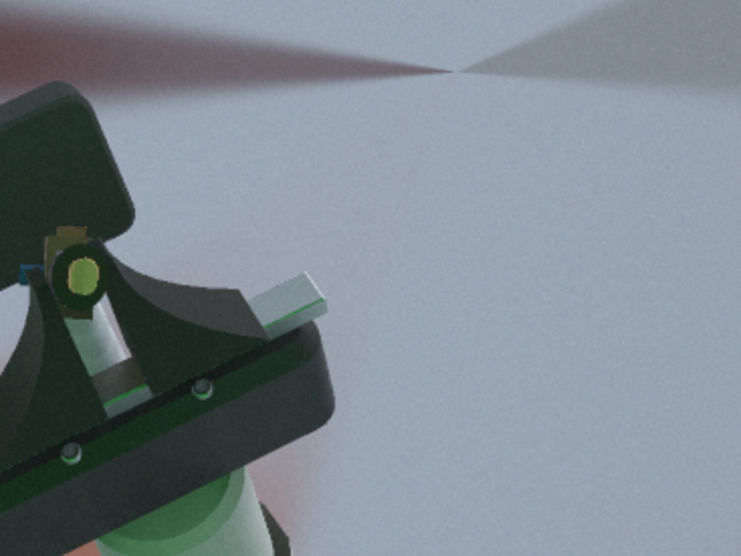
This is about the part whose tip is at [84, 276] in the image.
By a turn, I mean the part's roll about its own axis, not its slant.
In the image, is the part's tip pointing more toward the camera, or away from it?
toward
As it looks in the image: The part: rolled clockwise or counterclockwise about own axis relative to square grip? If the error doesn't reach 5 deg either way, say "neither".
clockwise
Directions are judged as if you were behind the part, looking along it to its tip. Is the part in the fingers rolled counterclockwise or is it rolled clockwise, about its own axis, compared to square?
counterclockwise
